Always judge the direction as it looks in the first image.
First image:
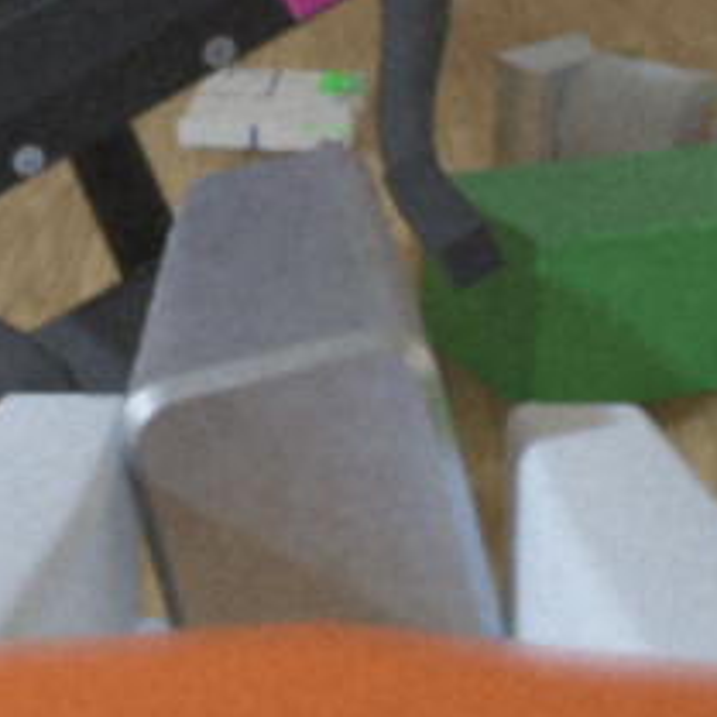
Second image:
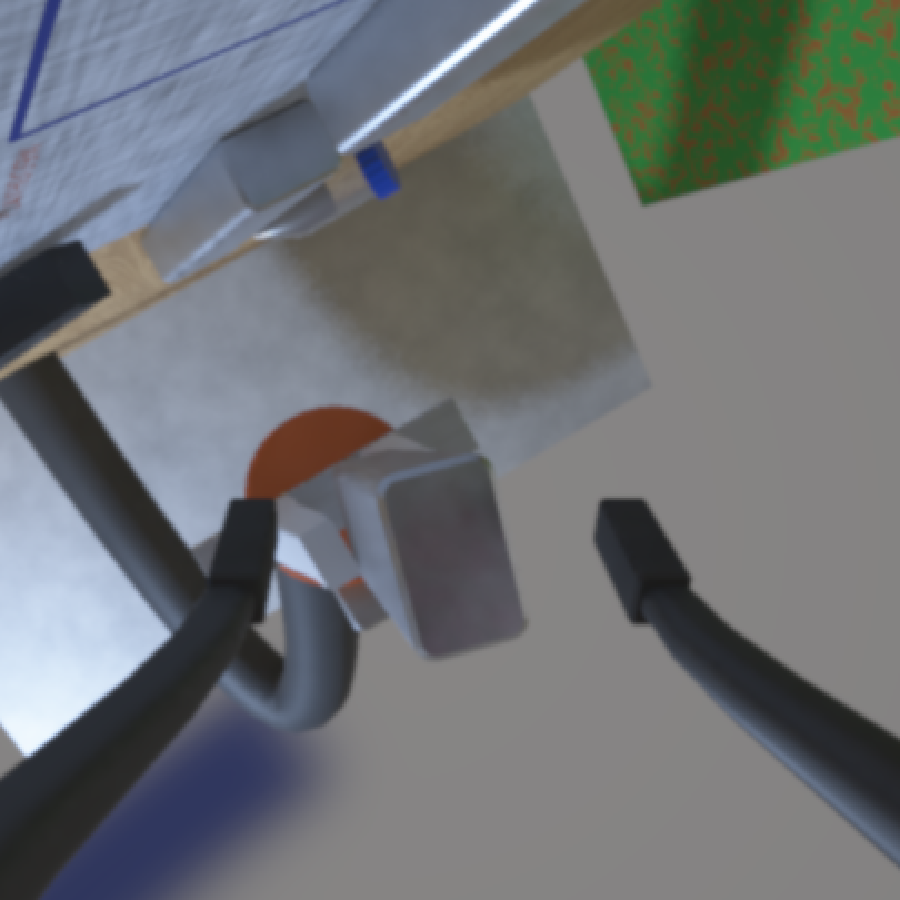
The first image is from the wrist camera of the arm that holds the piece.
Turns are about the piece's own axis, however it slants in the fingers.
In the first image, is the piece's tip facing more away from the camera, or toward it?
away

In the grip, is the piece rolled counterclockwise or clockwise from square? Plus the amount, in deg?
counterclockwise, 15°
